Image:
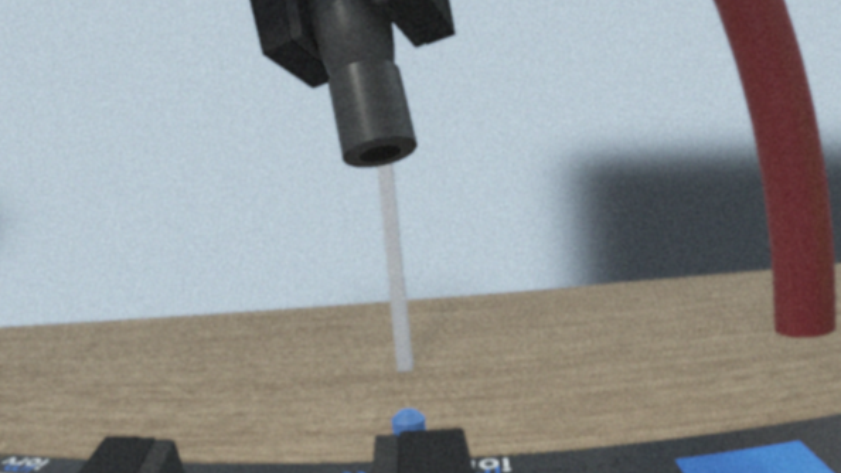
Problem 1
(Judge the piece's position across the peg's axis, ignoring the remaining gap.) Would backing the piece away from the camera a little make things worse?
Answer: No
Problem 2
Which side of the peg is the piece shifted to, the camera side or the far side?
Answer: The camera side, 9.0 mm.
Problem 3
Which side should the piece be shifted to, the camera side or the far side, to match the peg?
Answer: The far side, 9.0 mm.
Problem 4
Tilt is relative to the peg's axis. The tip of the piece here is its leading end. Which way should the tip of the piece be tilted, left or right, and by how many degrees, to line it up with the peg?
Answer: Left, 6 degrees
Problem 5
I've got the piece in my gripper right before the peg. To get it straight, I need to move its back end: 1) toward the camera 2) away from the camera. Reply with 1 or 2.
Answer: 1
